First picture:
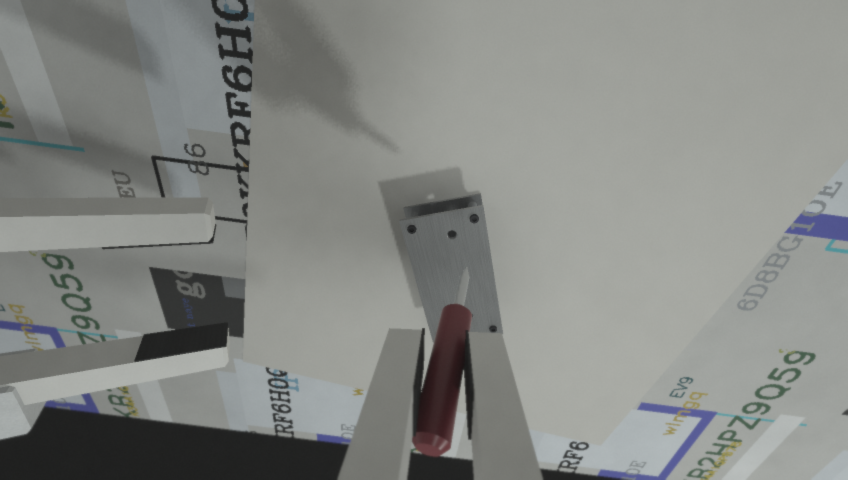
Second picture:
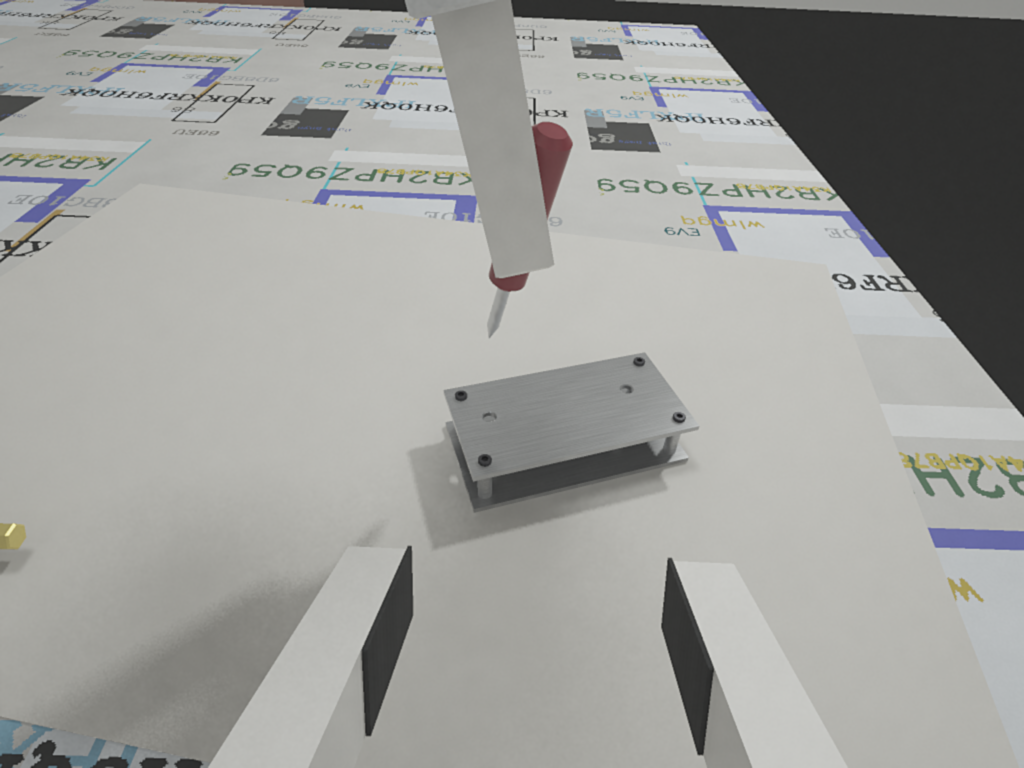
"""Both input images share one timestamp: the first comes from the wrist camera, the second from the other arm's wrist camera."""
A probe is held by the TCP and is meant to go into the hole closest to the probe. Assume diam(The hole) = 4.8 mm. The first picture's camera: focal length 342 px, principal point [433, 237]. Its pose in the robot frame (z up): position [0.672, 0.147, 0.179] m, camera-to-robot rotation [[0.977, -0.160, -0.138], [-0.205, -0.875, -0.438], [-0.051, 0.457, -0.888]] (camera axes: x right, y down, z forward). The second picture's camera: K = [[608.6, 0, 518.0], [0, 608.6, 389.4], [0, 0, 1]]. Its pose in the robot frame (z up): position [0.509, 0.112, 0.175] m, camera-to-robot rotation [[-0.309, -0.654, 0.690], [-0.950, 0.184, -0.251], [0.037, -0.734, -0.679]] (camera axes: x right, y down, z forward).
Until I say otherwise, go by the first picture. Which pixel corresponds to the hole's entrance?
[452, 234]
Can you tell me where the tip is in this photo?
[466, 267]
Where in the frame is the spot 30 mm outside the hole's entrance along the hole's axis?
[451, 265]
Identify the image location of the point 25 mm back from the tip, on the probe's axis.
[457, 311]
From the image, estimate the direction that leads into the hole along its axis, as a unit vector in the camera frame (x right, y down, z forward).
[0.05, -0.46, 0.89]
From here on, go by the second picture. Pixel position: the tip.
[489, 337]
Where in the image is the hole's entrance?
[489, 416]
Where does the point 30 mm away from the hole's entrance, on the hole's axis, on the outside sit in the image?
[489, 351]
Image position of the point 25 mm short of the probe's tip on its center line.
[506, 282]
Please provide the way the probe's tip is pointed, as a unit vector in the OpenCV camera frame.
[-0.24, 0.61, 0.76]
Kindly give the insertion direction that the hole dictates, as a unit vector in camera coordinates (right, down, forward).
[-0.04, 0.73, 0.68]
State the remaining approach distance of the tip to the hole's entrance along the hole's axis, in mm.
30.8 mm
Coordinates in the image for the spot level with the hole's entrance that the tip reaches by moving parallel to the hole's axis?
[488, 404]
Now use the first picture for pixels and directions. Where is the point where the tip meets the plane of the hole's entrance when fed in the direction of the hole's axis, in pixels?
[464, 235]
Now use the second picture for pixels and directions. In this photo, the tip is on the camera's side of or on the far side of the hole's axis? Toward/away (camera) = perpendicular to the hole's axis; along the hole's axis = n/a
far side
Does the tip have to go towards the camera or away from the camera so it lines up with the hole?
towards
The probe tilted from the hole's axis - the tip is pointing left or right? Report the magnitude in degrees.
left, 12 deg
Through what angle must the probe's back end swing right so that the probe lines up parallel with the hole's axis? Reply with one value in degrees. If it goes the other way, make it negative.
-12
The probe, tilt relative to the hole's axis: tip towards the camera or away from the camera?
away
